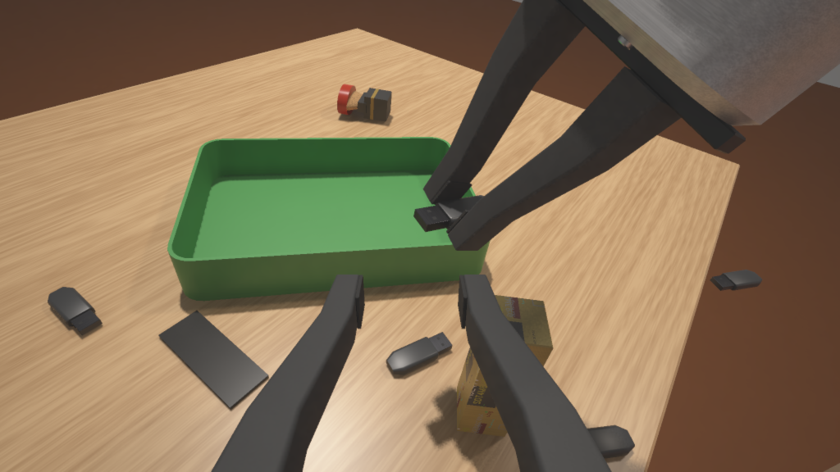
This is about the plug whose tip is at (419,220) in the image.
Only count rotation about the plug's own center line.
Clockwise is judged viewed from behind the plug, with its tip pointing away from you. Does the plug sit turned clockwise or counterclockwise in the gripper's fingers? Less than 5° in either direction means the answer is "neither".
Clockwise
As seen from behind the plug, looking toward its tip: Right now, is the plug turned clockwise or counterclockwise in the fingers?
Clockwise
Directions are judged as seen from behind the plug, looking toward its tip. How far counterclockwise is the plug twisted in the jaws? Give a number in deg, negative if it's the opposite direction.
-13
